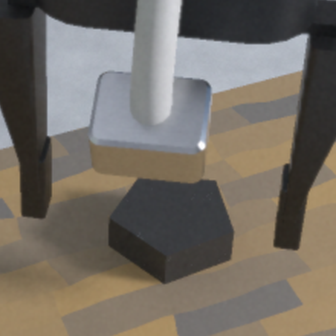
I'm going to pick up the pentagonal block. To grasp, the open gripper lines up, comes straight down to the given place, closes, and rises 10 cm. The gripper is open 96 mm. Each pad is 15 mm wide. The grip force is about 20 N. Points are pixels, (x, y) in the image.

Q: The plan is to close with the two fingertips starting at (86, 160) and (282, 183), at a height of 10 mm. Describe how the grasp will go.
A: The fingers miss it, and close on air.
